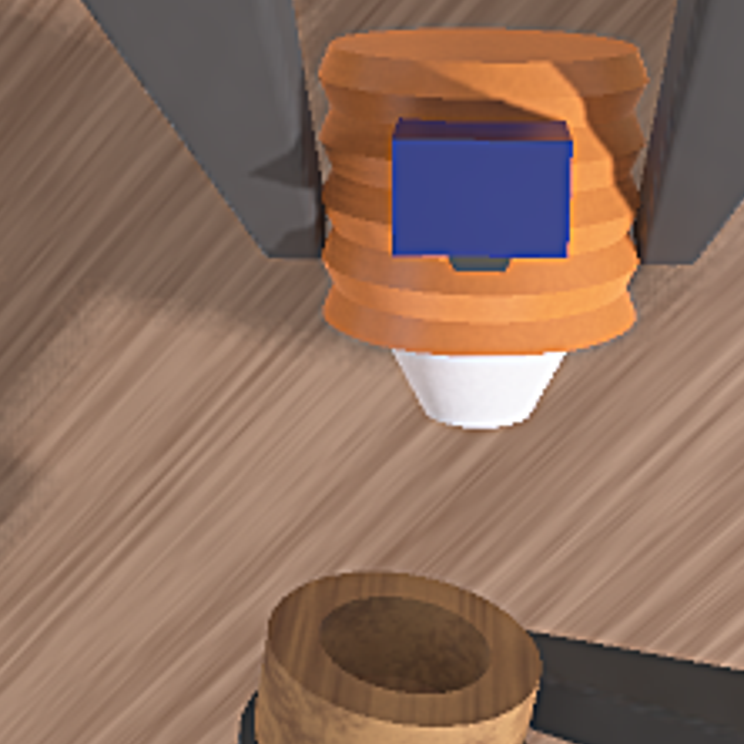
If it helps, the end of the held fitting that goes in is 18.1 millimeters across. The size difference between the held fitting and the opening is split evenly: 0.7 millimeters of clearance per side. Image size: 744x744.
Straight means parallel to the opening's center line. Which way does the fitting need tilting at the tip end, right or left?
Left

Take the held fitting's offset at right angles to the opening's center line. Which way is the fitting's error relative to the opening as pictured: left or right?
Right

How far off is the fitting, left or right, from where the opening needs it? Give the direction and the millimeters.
2.7 mm right

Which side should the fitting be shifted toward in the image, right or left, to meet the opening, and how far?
Left, 2.7 mm

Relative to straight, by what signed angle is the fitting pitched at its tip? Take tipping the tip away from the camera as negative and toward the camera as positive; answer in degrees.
+2°

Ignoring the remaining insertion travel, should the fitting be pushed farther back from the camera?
No.

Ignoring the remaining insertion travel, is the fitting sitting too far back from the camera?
Yes.
